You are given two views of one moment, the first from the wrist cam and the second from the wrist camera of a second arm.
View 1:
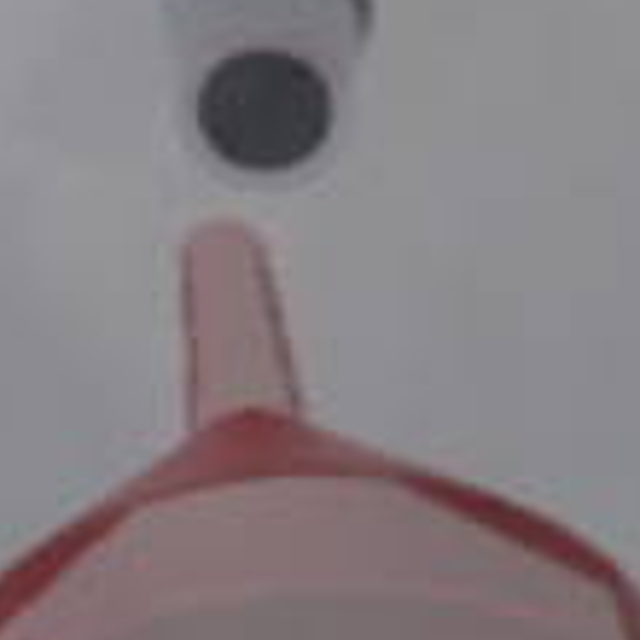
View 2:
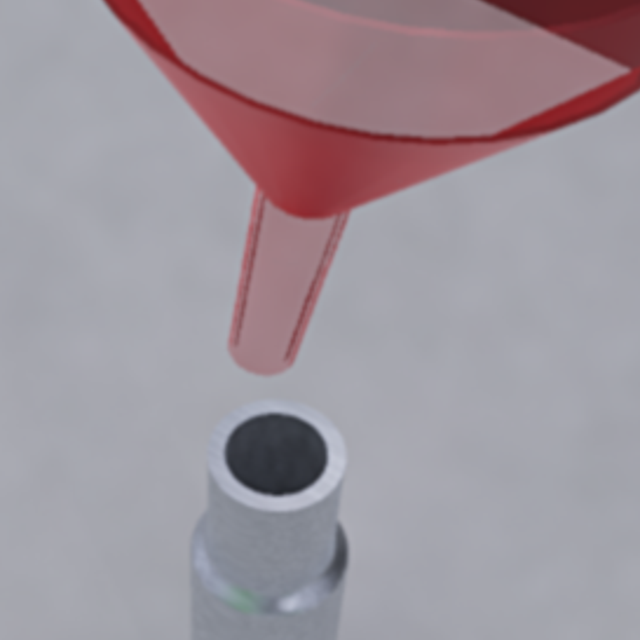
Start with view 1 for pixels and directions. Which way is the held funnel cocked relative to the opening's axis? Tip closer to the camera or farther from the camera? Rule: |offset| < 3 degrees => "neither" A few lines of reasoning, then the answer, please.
If it were straight, the held funnel would be seen about 30° from end-on
It's seen about 35° from end-on
Its rear end leans 35 - 30 = 5° farther from the camera, so its tip points closer to the camera
Final answer: Closer

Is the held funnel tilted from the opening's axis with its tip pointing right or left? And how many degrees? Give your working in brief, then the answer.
Tip at (223, 255)
30 mm back along its center line: (252, 467)
If it were straight, that would be at (210, 442)
The difference has a component of 43.4 px right
At about 12.35 px/mm, that's 43.4 / 12.35 = 3.5 mm
Its rear end leans asin(3.5 / 30) = 7° that way, so its tip points left
Final answer: 7 degrees left

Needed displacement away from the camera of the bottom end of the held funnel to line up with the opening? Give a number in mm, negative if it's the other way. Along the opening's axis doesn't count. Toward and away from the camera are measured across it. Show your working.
View 1: tip at (223, 255), opening at (264, 110)
View 2: tip at (262, 347), opening at (276, 453)
Let g be the gap along the axis, d the offset away from view 1's camera, and s the offset to the right in view 1
s ≈ -3.3 mm
In view 1 it looks 13.8 mm out along the axis: 0.44 g + 0.9 d + 0.01 s = 13.8
In view 2 it looks 12.8 mm out along the axis: 0.59 g - 0.78 d + 0.2 s = 12.8
Solving: g = 26.2 mm, d = 2.6 mm
Final answer: -2.6

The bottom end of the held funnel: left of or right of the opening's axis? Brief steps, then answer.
Tip at (223, 255), opening at (264, 110)
Gap along the axis ≈ 26.0 mm
Pushed straight in, it lands at (231, 130)
Its miss has a component of 31.6 px left
Scale that way ≈ 9.59 px/mm
Offset = 31.6 / 9.59 = 3.3 mm
Final answer: Left
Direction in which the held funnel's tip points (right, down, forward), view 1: [0.00, -0.48, 0.88]
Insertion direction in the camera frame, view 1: [0.12, -0.41, 0.90]
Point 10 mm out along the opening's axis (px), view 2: (279, 409)
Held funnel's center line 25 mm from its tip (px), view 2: (300, 207)
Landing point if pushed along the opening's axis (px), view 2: (255, 471)

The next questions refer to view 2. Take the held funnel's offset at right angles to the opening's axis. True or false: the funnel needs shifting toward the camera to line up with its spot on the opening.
False
